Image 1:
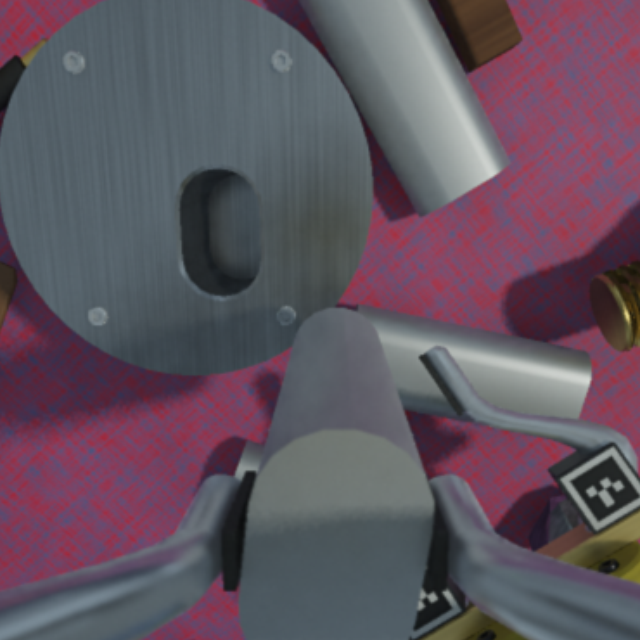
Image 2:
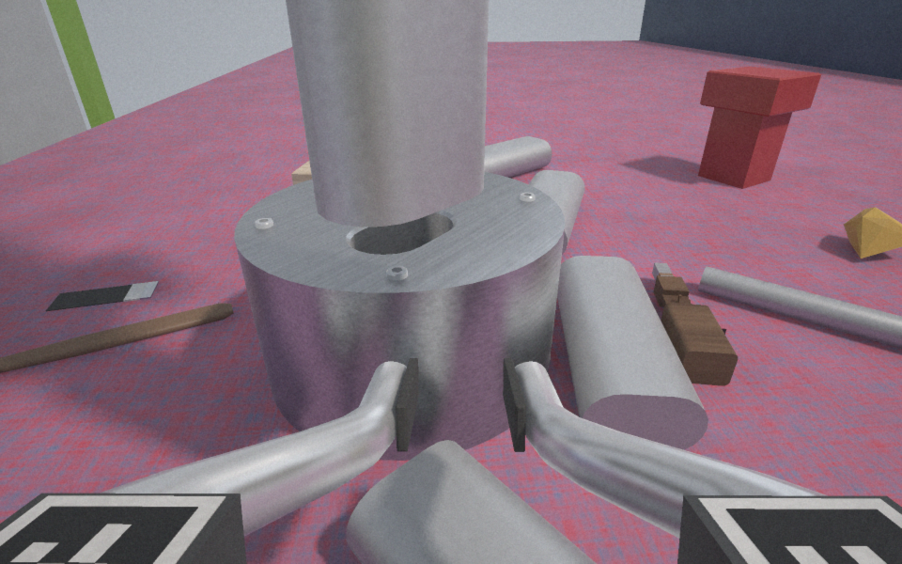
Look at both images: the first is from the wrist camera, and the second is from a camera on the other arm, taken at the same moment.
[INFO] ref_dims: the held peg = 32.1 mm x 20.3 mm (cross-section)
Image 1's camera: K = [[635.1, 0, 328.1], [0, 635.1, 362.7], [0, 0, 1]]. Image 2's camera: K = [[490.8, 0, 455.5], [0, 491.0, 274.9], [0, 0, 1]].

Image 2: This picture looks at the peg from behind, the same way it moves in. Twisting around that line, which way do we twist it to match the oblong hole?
Counterclockwise.
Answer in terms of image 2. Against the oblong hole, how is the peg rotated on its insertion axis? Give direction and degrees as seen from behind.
Clockwise 8°
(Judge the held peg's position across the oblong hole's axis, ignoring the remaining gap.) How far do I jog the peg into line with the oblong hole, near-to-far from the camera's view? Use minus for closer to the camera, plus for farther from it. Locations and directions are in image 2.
+42.5 mm
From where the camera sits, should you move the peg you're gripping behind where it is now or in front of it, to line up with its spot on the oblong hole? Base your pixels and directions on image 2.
Behind
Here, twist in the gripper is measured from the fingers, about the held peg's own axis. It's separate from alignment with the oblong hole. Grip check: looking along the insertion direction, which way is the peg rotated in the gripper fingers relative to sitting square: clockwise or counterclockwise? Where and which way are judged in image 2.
Clockwise
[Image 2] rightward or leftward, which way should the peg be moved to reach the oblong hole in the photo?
leftward
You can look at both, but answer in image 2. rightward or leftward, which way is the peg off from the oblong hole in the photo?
rightward
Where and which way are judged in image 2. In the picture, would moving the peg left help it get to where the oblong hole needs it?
Yes
